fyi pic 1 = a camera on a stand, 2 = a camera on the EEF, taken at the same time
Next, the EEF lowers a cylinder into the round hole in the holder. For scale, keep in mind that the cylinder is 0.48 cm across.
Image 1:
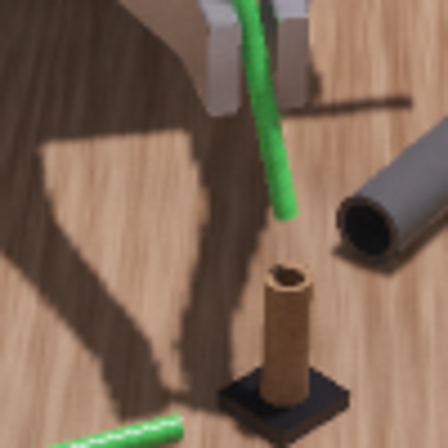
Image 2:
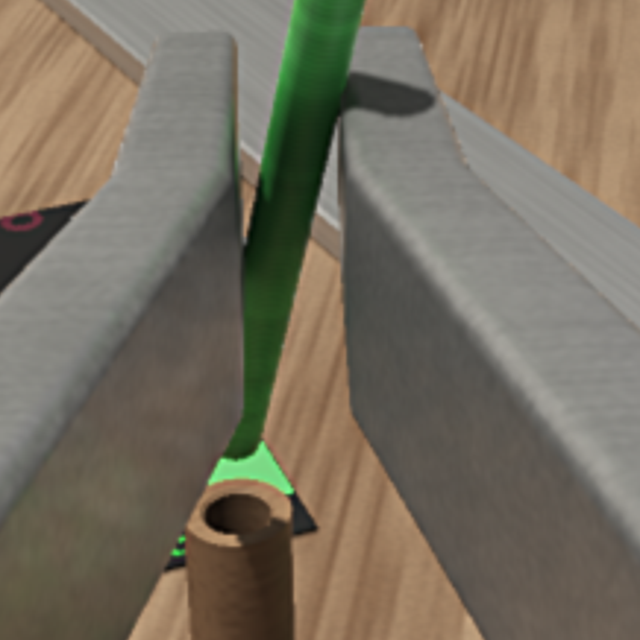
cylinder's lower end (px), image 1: (286, 217)
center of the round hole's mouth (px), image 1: (289, 276)
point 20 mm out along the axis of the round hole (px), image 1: (292, 192)
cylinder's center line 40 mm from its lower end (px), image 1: (248, 23)
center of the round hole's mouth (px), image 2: (237, 511)
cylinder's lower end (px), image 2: (233, 437)
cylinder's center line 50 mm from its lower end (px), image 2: (324, 27)
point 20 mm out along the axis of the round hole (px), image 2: (229, 321)
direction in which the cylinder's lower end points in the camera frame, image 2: [-0.16, 0.72, 0.67]
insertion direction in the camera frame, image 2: [0.01, 0.92, 0.39]
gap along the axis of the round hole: 11.2 mm
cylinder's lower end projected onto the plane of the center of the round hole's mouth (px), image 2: (238, 542)
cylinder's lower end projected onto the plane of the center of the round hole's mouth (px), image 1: (284, 264)
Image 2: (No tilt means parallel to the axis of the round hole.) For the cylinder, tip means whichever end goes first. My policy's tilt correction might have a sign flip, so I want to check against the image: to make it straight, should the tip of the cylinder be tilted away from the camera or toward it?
The tip should be tilted toward the camera.
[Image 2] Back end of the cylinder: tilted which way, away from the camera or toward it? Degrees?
Toward the camera, 21°
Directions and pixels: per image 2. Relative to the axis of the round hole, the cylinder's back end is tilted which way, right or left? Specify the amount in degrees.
right, 9 degrees
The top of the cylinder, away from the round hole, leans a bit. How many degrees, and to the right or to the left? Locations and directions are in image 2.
9° to the right
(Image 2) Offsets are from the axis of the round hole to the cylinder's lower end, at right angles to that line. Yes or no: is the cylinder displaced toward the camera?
Yes
